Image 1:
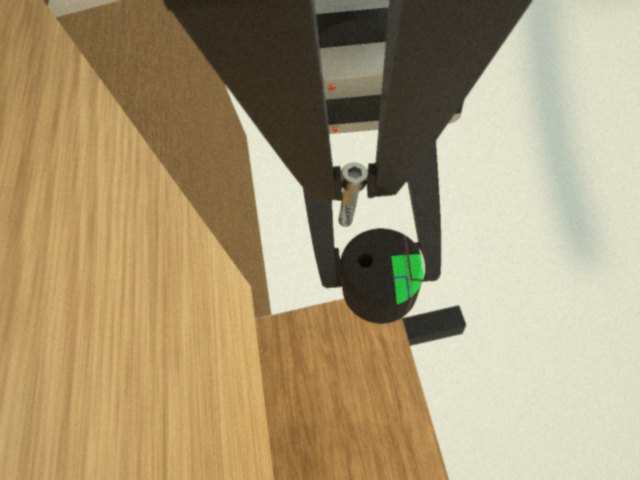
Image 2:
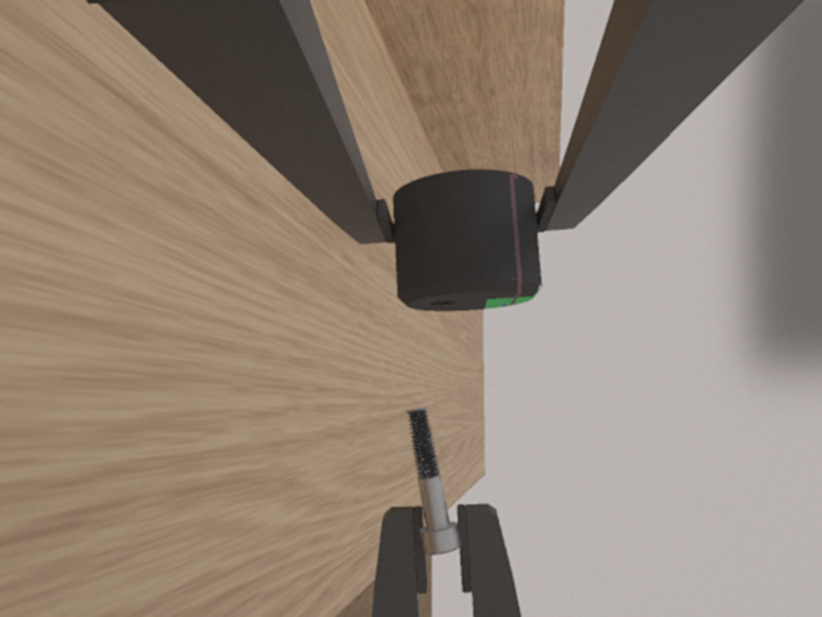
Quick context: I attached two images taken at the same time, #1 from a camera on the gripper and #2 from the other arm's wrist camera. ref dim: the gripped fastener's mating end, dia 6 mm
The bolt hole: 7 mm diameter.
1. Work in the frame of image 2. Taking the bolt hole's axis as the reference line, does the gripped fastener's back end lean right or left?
Right
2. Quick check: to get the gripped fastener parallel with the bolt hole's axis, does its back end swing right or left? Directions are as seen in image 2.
Left
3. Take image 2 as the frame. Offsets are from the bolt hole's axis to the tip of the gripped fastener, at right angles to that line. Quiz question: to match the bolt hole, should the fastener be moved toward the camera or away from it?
Away from it
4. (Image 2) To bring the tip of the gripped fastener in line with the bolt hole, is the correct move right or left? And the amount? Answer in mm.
7.9 mm right
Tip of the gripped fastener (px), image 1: [345, 221]
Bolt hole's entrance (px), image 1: [365, 260]
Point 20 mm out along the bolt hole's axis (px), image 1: [365, 240]
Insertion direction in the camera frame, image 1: [0.09, 0.45, 0.89]
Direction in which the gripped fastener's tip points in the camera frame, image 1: [-0.05, 0.46, 0.89]
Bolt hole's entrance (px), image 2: [442, 303]
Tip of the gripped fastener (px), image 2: [416, 408]
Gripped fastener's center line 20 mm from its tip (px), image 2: [432, 492]
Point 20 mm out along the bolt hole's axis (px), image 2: [446, 380]
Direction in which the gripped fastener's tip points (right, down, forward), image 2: [-0.18, -0.97, 0.16]
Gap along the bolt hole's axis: 26.4 mm
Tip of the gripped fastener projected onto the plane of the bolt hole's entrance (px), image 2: [411, 301]
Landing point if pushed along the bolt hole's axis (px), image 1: [347, 249]
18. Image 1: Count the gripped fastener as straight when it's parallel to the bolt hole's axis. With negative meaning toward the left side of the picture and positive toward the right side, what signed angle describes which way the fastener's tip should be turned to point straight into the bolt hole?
+8°
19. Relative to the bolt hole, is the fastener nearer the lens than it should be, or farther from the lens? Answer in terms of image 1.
Farther
